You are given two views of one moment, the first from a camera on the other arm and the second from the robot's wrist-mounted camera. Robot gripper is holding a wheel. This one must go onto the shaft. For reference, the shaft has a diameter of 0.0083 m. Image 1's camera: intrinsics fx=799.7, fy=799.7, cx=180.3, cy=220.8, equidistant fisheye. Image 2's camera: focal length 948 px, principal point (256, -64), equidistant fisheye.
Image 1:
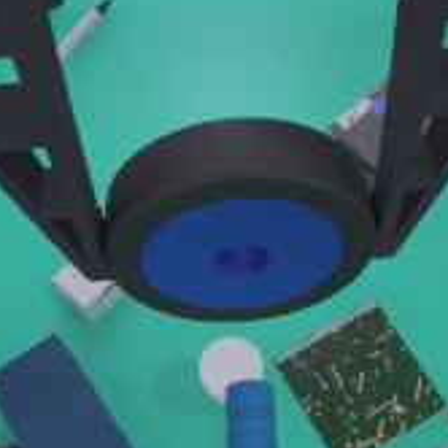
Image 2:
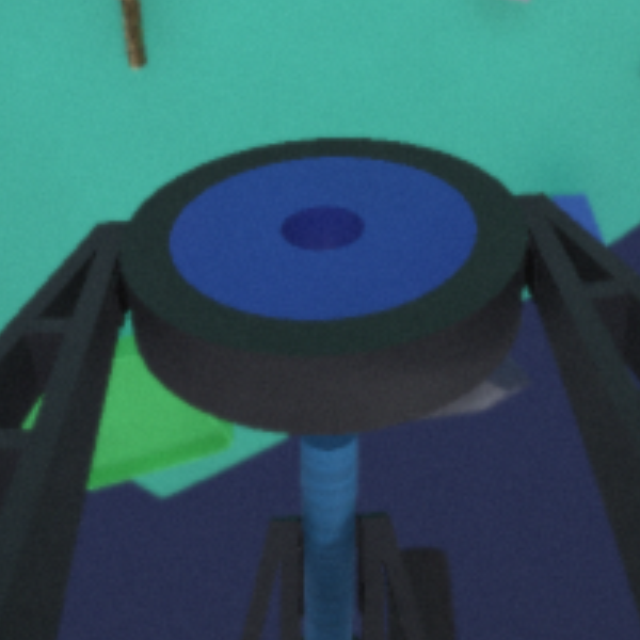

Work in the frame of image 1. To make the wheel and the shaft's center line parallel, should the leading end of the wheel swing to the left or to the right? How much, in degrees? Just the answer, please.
Left, 1.8 degrees

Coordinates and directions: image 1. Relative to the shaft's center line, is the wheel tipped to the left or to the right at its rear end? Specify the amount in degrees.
Left, 1.8 degrees

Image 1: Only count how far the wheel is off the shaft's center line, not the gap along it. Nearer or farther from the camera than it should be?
nearer

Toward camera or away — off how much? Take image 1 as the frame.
2.0 mm toward the camera.

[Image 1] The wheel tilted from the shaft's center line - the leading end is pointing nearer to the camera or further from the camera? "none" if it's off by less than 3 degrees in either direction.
none
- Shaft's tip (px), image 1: (249, 389)
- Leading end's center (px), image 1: (242, 260)
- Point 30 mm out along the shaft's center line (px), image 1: (241, 242)
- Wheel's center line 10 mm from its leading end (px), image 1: (238, 216)
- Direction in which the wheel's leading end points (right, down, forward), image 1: [0.04, 0.82, -0.57]
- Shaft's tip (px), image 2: (328, 431)
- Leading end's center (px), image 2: (327, 306)
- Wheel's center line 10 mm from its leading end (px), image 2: (323, 243)
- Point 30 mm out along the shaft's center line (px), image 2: (326, 265)
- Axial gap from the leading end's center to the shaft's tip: 24.7 mm
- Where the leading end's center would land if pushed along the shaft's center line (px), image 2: (328, 440)
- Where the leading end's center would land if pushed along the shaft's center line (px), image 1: (248, 384)
